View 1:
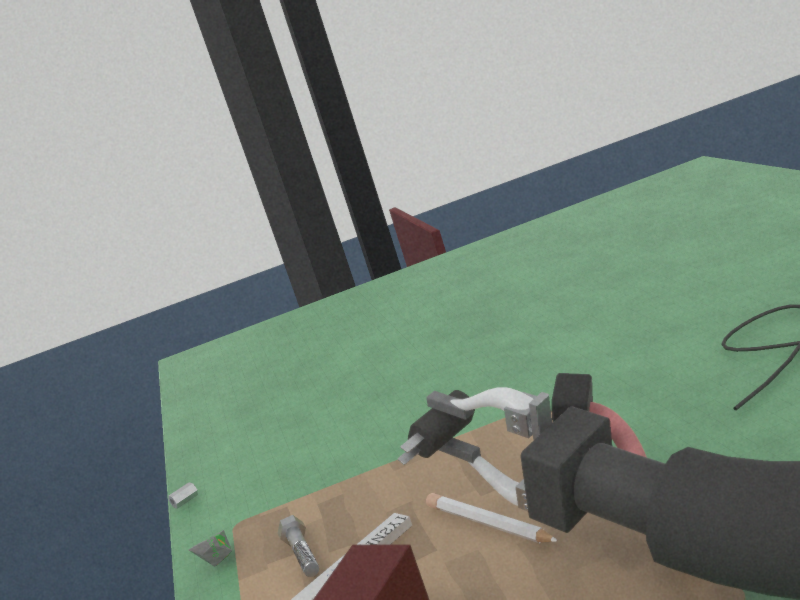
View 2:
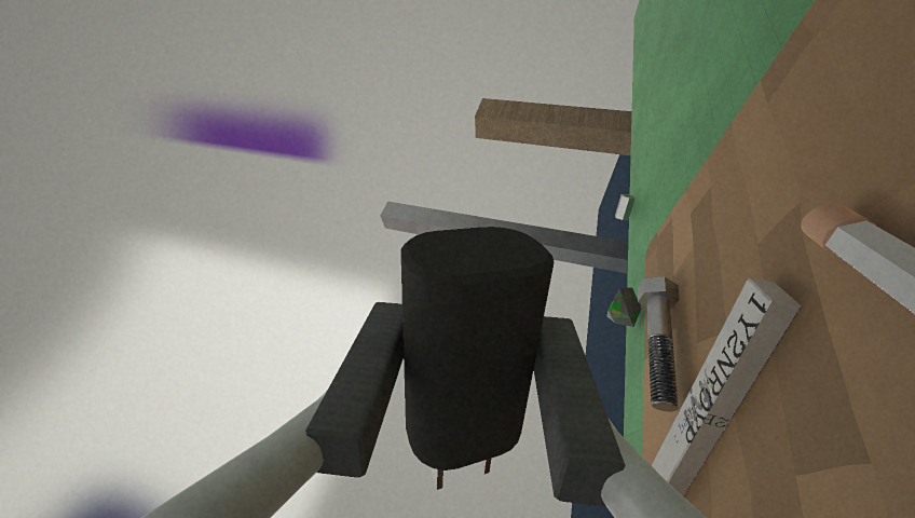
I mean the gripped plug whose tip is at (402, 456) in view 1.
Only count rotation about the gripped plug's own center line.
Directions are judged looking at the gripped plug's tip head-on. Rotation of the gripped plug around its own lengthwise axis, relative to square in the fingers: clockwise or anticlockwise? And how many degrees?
clockwise, 24°
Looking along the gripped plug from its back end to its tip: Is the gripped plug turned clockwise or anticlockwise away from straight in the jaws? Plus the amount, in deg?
anticlockwise, 24°
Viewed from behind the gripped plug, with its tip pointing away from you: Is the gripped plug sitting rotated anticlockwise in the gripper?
yes
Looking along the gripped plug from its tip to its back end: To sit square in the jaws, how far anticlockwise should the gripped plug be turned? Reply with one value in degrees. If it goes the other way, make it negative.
24
